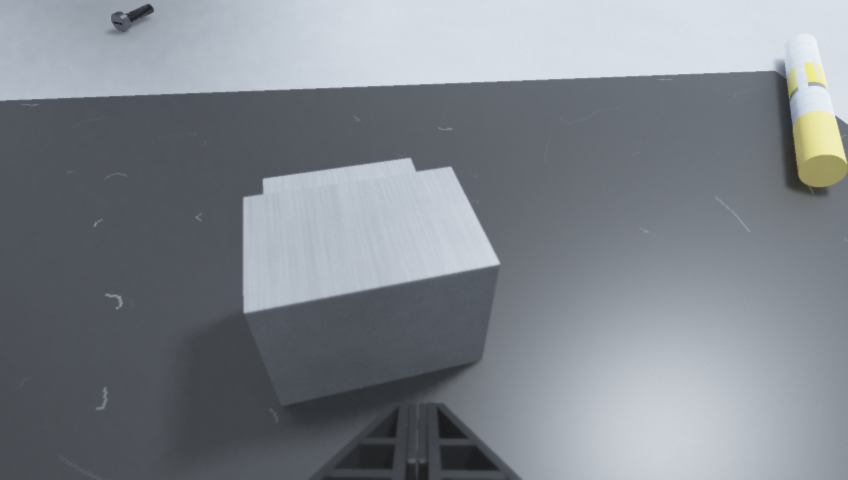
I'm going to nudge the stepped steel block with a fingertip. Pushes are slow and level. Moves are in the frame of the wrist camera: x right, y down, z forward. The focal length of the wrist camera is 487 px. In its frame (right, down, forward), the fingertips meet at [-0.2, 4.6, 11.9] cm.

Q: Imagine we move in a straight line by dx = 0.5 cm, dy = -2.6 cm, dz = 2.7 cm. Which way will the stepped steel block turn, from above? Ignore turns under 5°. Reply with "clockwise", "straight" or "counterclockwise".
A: counterclockwise
